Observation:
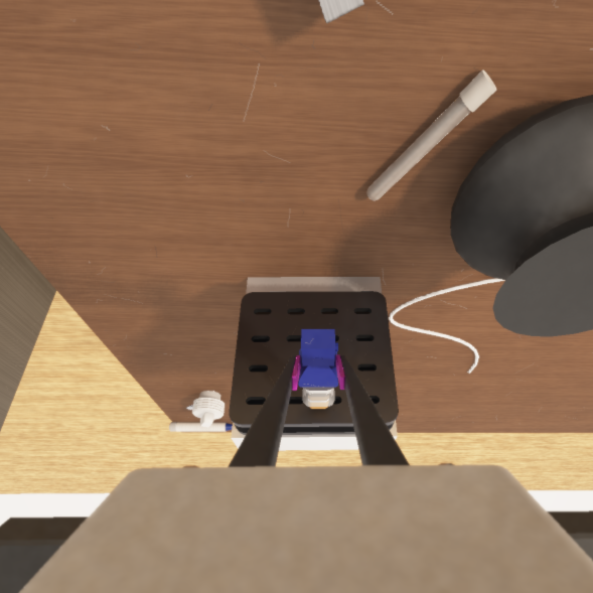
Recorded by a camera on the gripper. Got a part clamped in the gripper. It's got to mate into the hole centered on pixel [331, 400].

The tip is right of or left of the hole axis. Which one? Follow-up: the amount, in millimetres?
Left, 7.7 mm

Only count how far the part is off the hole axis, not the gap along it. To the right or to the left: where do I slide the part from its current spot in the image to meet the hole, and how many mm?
To the right, 7.7 mm

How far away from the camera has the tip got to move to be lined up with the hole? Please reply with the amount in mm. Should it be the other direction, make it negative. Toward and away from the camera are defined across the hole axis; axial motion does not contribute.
4.8

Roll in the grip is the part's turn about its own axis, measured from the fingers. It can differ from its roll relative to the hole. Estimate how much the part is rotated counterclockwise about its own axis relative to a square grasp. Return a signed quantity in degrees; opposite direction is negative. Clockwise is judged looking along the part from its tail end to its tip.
0

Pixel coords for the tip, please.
(318, 405)

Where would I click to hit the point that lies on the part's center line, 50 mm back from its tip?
(318, 365)

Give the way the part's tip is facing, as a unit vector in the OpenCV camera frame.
[-0.01, 0.48, 0.88]

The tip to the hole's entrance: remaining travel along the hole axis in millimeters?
3.0 mm

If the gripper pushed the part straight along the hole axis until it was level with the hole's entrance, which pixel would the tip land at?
(318, 407)
